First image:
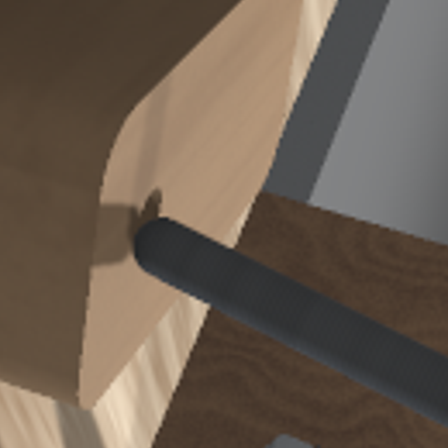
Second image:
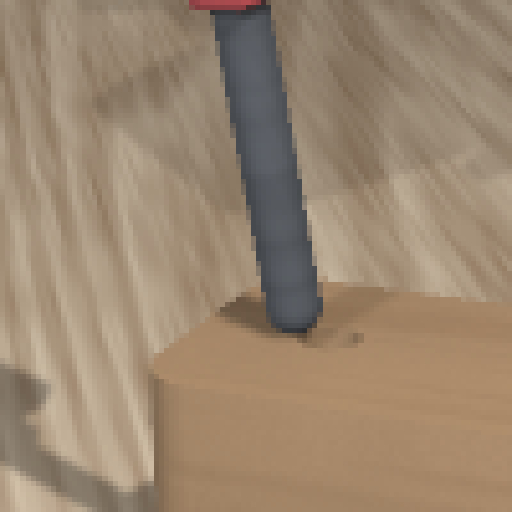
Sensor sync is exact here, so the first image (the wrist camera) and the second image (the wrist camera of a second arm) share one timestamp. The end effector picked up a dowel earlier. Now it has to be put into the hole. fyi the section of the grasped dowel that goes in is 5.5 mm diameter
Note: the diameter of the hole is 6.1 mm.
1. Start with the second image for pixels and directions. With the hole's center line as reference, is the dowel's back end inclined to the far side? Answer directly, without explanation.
no

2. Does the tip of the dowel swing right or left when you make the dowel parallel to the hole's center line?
left

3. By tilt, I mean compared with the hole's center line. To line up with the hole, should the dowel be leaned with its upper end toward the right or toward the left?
Its upper end should be leaned toward the right.

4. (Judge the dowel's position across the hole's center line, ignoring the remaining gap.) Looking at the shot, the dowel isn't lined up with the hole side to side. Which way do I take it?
Right

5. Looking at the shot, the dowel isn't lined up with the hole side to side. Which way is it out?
Left
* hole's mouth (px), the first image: (148, 218)
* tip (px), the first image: (137, 234)
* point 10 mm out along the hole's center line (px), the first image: (248, 249)
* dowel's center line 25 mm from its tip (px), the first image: (380, 358)
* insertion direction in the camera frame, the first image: [-0.92, -0.28, 0.27]
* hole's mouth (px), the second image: (331, 338)
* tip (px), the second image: (298, 331)
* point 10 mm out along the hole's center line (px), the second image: (328, 241)
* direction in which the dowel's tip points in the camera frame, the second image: [0.14, 0.91, 0.39]
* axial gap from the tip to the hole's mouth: 0 mm
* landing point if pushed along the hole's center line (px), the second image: (298, 333)
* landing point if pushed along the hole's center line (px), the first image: (134, 234)
